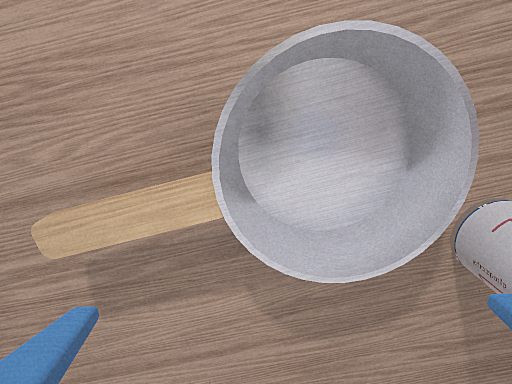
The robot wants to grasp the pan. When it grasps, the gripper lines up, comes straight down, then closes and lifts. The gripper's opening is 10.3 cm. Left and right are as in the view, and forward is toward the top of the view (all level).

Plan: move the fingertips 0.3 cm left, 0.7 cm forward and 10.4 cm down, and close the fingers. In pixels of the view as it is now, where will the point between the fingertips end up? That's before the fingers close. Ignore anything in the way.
(265, 177)

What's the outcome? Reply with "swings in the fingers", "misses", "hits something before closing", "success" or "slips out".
hits something before closing

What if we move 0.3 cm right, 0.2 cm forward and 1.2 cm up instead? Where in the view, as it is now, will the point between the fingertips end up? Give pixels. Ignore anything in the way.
(313, 332)

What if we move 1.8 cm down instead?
(286, 269)

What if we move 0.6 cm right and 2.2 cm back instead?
(313, 371)

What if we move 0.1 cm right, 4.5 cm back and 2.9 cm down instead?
(281, 354)

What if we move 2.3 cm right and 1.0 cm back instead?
(375, 334)

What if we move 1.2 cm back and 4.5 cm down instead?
(278, 258)

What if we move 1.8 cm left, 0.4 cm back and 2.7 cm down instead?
(232, 265)

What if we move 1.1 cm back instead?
(292, 339)
